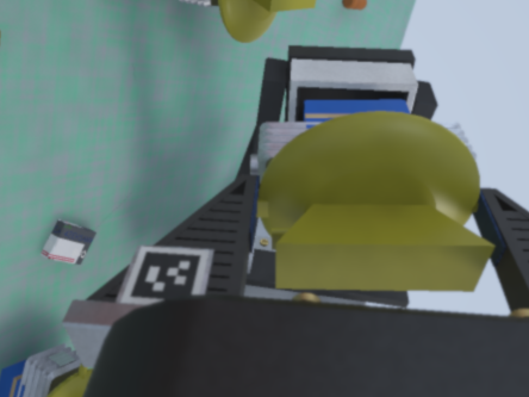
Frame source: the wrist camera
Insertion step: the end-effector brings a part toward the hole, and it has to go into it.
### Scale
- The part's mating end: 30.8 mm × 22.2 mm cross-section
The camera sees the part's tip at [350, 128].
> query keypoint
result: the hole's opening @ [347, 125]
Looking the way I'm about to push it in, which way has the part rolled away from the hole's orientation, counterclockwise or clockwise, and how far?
Counterclockwise, 2°.
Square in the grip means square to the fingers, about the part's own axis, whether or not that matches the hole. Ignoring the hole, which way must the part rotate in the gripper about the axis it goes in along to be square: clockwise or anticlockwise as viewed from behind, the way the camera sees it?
clockwise
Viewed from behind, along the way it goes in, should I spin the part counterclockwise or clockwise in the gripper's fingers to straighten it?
clockwise
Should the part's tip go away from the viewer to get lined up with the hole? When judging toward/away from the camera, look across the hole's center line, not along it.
Yes
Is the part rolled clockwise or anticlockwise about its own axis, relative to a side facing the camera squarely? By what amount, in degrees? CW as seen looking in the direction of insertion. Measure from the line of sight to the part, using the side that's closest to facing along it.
16° clockwise
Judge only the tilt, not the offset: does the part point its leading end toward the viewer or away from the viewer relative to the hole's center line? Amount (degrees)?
1° toward
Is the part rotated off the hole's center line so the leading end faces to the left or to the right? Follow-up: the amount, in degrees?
2° left
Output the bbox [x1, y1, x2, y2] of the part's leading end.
[304, 99, 401, 155]
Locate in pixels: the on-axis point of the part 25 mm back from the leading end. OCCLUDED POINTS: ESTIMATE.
[359, 176]
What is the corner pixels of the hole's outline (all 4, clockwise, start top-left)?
[300, 89], [405, 93], [390, 157], [295, 152]
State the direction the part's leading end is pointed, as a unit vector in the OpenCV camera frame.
[0.05, -0.66, 0.75]
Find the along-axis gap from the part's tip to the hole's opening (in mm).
6.2
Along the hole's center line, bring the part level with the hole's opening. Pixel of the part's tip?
[348, 118]
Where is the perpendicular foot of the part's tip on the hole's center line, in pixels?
[348, 135]
